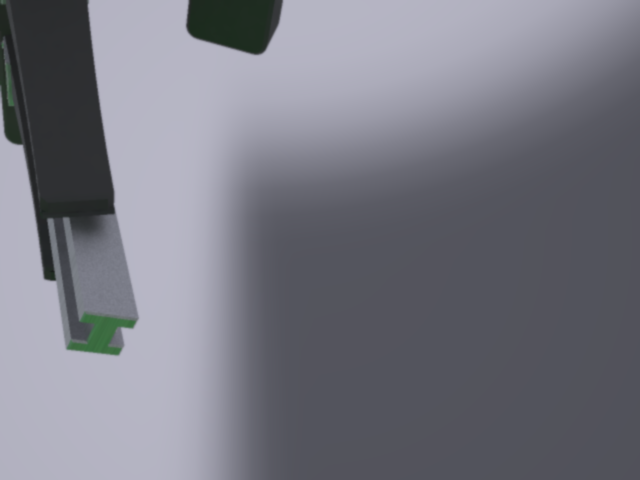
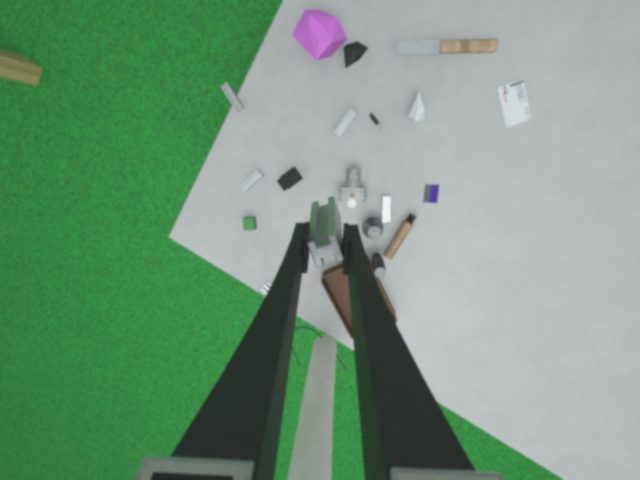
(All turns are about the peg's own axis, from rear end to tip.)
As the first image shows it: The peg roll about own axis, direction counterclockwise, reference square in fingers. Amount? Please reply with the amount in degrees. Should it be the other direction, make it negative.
-20
